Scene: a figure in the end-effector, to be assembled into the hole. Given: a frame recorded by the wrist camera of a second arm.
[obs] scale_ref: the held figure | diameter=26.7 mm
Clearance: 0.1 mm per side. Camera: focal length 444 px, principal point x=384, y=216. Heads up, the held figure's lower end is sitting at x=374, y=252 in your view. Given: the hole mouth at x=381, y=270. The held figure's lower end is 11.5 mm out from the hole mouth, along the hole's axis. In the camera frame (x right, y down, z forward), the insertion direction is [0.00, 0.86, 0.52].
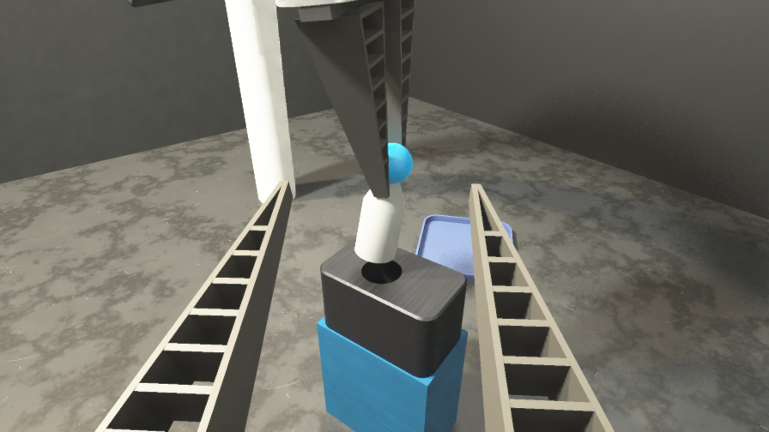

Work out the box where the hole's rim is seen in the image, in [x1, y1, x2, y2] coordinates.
[361, 258, 402, 284]
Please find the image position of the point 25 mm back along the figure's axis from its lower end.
x=381, y=218
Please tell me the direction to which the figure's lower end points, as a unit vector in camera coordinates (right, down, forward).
[-0.18, 0.87, 0.46]
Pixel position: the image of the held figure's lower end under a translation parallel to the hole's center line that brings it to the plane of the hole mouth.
x=375, y=266
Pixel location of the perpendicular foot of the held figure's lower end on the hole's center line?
x=381, y=256
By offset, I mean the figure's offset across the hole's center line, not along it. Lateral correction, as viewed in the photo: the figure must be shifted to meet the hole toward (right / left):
Right
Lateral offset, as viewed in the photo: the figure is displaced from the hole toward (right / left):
Left
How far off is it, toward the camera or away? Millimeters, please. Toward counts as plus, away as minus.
-5.0 mm
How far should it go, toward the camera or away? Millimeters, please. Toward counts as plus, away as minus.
+5.0 mm
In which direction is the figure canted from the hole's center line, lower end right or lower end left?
left
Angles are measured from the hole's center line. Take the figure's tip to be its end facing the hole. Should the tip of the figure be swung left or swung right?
It should be swung right.
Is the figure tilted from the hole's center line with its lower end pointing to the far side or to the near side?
near side
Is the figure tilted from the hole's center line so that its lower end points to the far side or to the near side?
near side
